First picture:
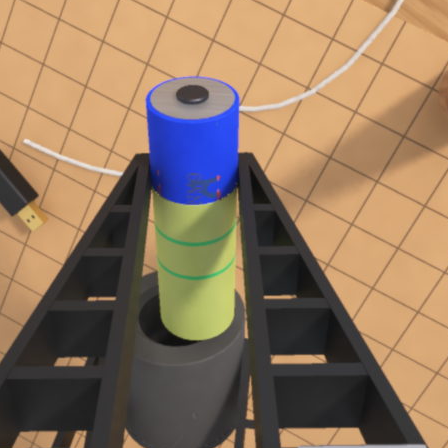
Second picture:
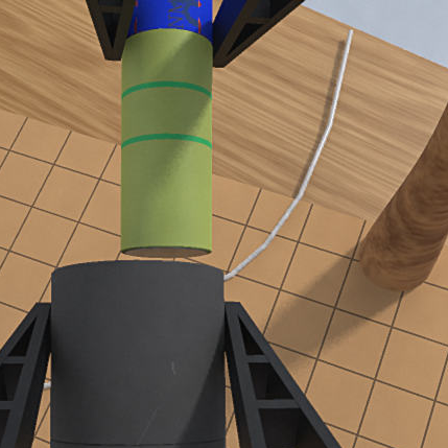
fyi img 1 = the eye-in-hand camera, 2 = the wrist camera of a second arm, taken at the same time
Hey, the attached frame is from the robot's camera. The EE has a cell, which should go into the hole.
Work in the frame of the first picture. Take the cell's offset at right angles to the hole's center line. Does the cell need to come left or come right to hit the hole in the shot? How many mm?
Left, 5.8 mm

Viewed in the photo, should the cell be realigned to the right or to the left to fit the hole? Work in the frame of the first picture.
Left

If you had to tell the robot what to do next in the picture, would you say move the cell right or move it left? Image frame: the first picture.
I'd say move it left.

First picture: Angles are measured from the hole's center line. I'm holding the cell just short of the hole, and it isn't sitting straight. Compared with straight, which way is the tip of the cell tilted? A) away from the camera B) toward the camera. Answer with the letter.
A

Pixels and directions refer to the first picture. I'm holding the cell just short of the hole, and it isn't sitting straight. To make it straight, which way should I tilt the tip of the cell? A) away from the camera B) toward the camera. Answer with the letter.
B

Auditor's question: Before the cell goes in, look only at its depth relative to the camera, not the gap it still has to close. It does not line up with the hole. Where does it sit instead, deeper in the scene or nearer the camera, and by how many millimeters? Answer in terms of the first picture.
Nearer the camera, 4.7 mm
